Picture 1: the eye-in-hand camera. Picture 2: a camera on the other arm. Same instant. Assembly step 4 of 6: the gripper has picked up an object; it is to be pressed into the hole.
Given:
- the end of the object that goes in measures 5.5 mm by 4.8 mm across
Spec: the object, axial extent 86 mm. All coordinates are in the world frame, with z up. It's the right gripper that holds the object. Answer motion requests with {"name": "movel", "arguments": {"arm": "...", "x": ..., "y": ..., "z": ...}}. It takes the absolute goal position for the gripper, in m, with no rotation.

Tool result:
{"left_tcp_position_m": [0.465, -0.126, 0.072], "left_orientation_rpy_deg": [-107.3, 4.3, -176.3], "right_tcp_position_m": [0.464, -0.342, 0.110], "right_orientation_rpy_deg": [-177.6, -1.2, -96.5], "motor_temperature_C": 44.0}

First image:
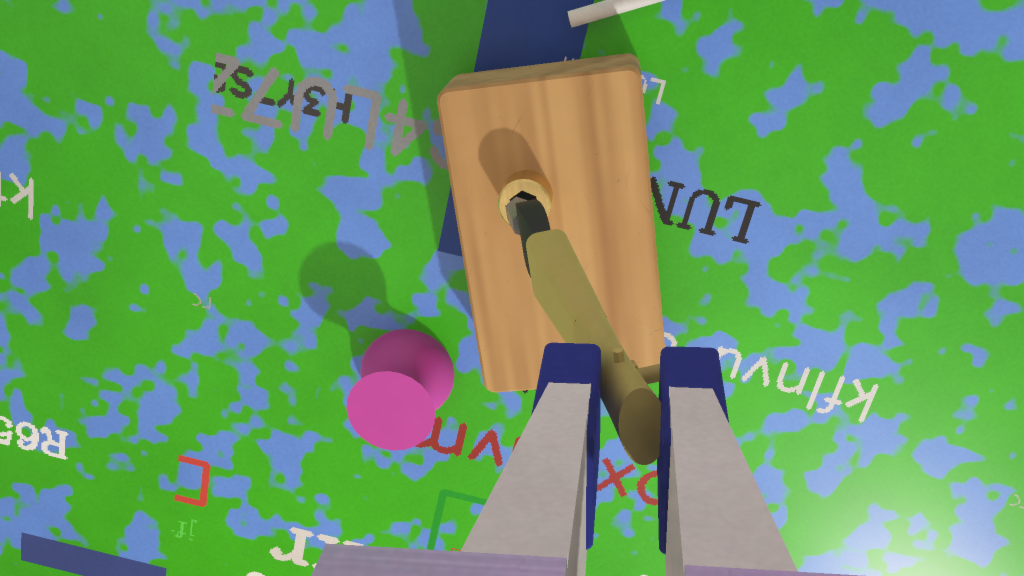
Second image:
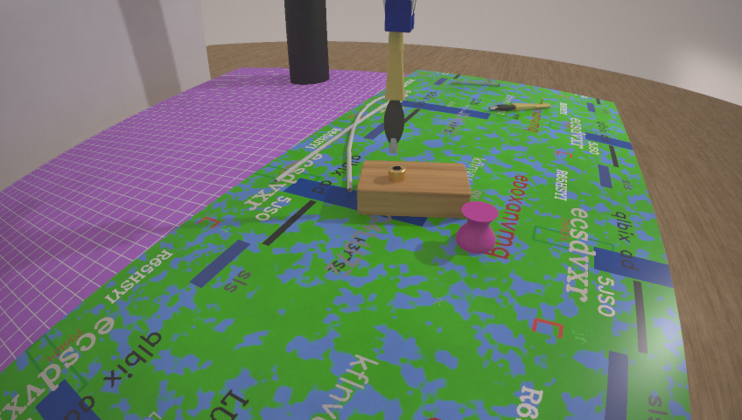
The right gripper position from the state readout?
[0.464, -0.342, 0.110]

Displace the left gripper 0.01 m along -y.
{"name": "movel", "arguments": {"arm": "left", "x": 0.465, "y": -0.136, "z": 0.072}}
